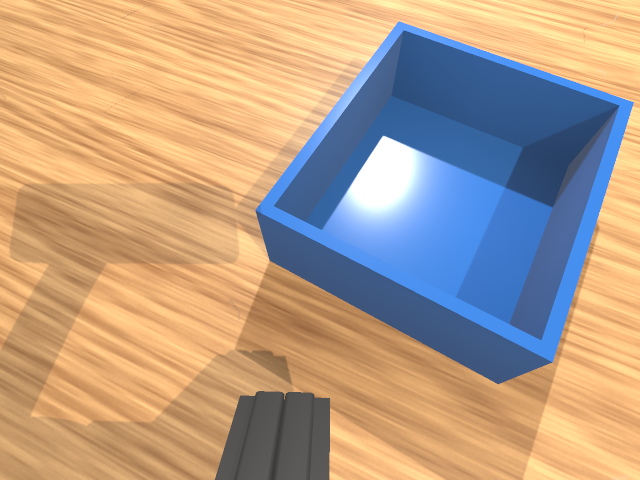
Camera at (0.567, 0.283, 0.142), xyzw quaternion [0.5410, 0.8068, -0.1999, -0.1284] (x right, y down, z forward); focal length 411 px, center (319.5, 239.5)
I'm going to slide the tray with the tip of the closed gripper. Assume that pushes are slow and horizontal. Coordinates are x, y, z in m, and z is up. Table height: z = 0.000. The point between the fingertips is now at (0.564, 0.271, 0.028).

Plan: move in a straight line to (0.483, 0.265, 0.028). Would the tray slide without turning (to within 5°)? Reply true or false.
false
